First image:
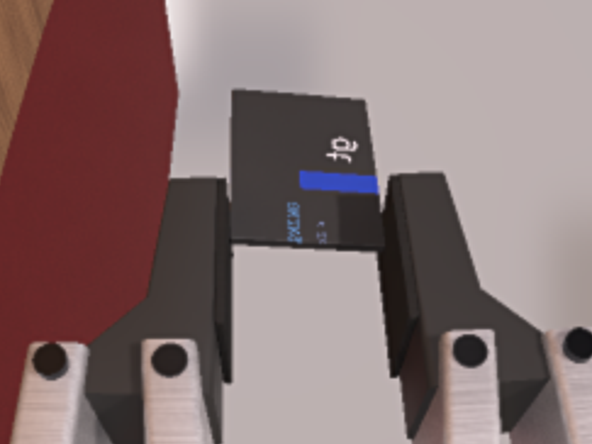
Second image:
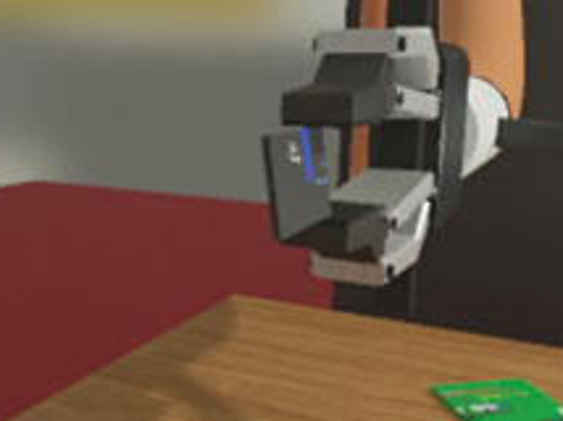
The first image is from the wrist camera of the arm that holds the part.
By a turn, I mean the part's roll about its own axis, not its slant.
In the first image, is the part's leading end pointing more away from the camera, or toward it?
Away
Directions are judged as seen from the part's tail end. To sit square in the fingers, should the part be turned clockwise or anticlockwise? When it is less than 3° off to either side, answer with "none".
Anticlockwise
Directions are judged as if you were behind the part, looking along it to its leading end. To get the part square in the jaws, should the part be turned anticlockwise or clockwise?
Anticlockwise
